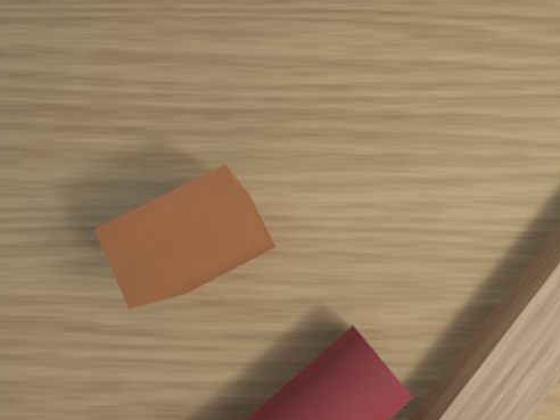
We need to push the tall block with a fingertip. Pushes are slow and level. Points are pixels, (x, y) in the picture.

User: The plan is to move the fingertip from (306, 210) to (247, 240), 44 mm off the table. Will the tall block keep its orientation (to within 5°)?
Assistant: No
